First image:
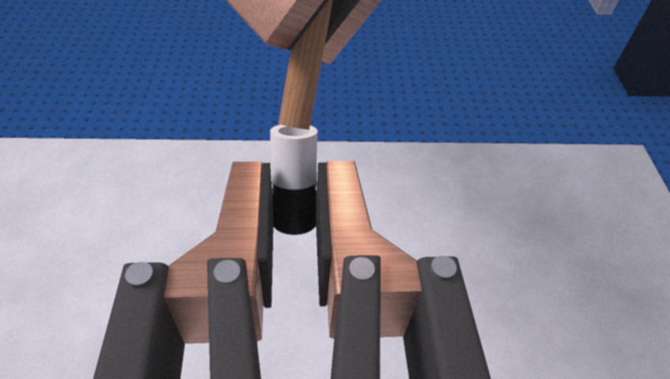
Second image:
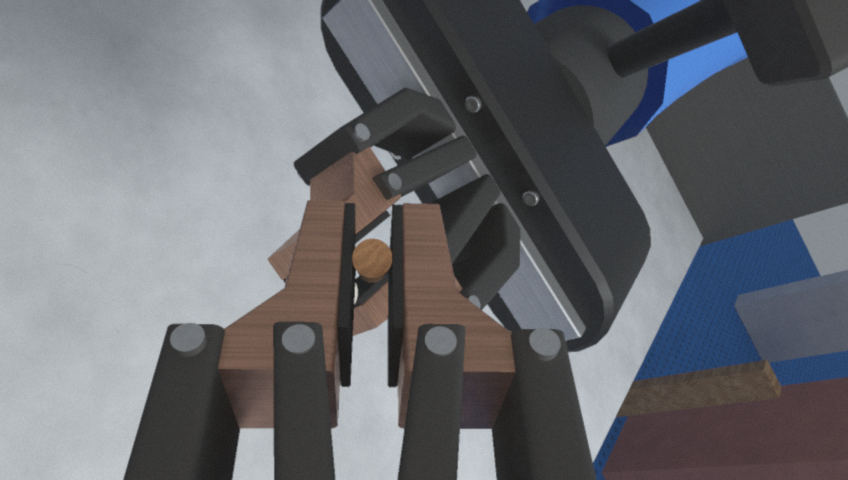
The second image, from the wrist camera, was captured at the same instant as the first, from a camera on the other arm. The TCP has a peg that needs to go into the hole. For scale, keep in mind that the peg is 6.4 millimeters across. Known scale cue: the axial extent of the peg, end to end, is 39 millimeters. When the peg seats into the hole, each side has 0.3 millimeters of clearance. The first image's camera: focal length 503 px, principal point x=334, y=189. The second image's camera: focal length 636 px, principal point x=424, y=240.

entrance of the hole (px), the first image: x=293, y=130
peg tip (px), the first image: x=294, y=126
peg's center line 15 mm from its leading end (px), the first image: x=307, y=52
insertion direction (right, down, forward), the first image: [-0.03, 0.90, 0.43]
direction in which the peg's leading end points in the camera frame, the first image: [-0.19, 0.97, 0.17]
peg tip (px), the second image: x=372, y=268
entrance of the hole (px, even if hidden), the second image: x=335, y=292
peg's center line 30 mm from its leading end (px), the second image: x=372, y=261
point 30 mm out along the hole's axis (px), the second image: x=379, y=291
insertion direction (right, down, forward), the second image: [-0.39, 0.08, 0.92]
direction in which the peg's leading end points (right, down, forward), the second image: [-0.08, 0.09, 0.99]
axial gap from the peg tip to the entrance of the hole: 4.0 mm
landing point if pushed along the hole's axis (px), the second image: x=366, y=269
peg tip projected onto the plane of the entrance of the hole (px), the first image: x=294, y=145
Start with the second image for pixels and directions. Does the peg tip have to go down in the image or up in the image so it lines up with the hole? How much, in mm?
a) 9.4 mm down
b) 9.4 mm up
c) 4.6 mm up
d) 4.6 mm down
d
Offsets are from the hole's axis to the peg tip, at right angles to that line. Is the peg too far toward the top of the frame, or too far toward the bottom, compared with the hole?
Too far toward the top
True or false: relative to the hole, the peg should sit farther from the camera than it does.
False
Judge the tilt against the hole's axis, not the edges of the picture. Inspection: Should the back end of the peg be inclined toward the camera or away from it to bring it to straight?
The back end should be inclined 18.2° away from the camera.
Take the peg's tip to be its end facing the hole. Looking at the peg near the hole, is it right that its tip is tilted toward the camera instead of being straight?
No
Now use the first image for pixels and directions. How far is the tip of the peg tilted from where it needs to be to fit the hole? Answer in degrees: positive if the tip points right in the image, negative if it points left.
-10.4°
